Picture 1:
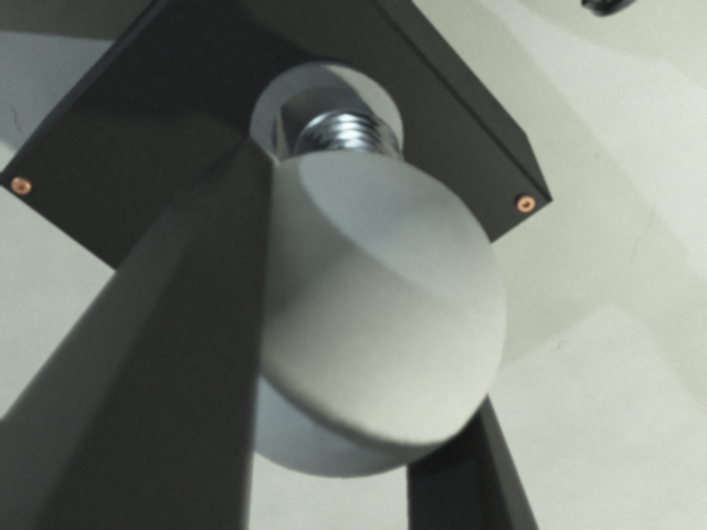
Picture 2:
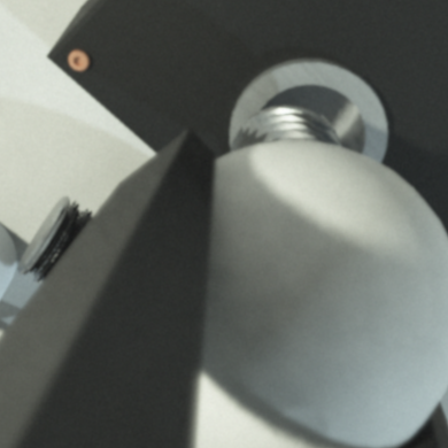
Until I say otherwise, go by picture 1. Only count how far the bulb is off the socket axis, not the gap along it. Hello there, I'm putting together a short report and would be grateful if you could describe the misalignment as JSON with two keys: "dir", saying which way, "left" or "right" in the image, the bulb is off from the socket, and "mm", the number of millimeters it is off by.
{"dir": "right", "mm": 5.4}
